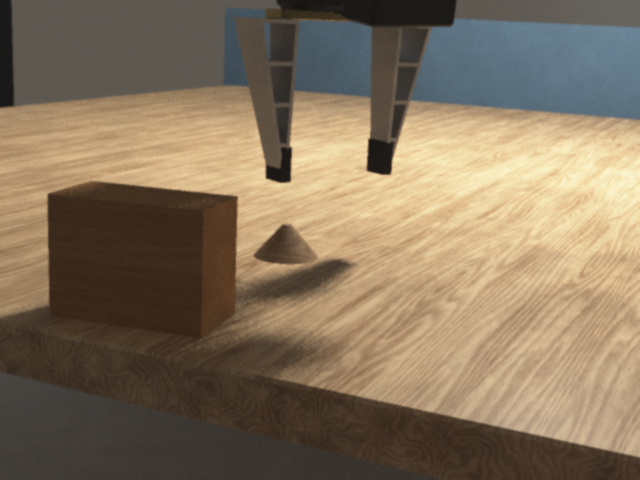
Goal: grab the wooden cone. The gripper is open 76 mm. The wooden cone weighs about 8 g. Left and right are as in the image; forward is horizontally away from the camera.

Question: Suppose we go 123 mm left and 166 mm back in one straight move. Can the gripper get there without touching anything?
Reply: No
